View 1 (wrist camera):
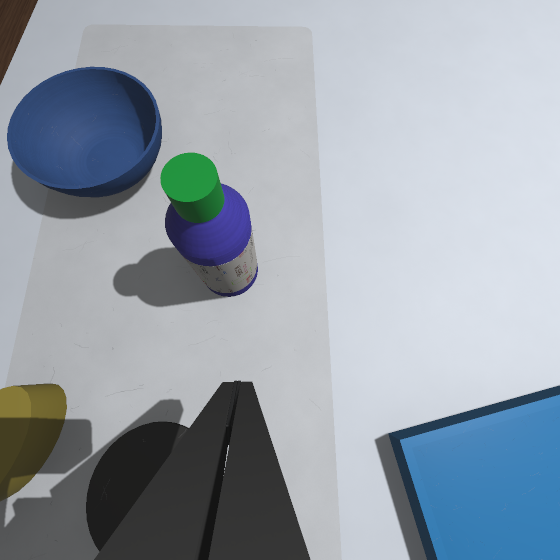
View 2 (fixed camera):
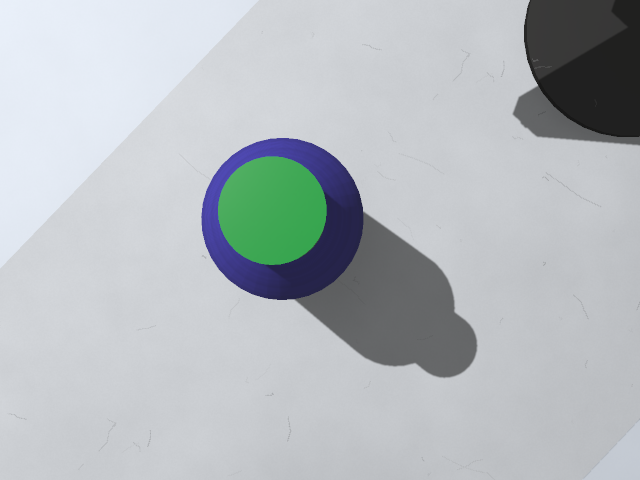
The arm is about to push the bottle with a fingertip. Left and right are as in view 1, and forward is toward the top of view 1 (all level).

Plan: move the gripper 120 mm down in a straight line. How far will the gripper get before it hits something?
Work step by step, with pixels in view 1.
Path of the gripper's tip: (238, 388) to (253, 380)
Height above the table: 114 mm to -6 mm
After 111 mm, a finger hits the table at (252, 385).
Answer: About 111 mm
